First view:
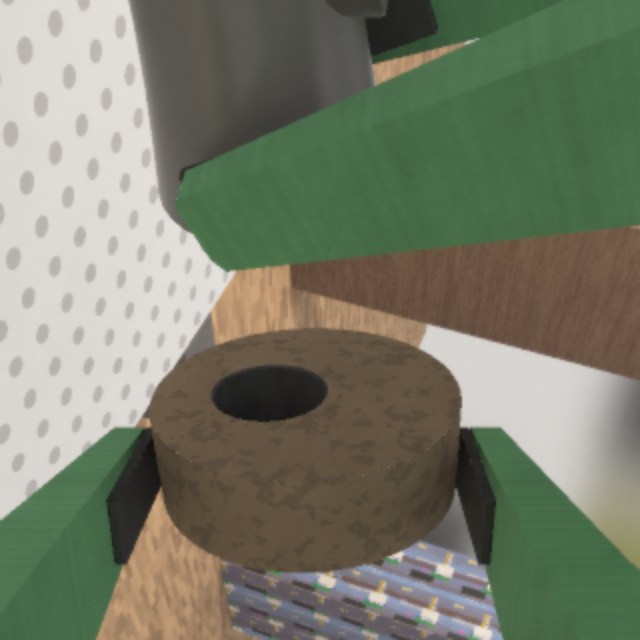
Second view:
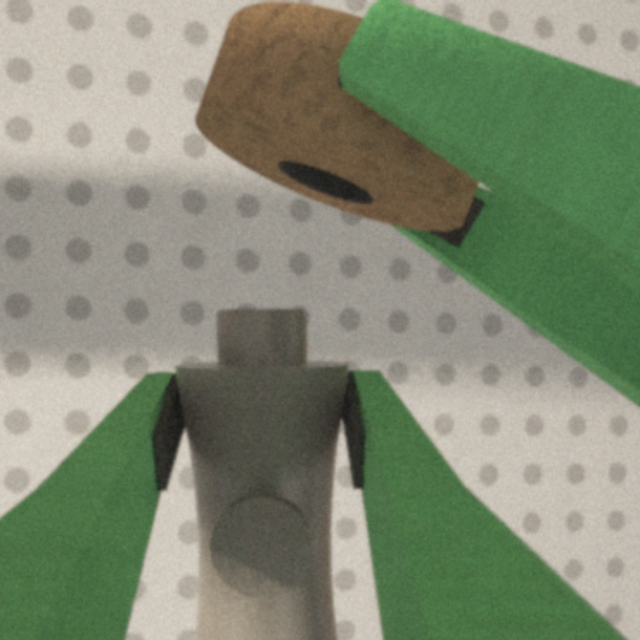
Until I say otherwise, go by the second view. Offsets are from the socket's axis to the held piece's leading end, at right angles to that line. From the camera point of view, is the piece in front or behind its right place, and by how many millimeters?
In front, 3.2 mm
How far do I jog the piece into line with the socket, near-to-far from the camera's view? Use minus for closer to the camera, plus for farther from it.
+3.2 mm
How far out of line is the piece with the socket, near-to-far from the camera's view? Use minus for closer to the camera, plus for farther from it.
-3.2 mm
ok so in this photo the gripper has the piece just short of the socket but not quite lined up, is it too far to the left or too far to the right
too far to the left
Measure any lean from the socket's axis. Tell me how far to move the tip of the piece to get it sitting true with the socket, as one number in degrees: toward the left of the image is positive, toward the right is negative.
-21.4°
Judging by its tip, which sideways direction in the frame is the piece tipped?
Left
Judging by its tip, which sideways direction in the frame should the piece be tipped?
Right
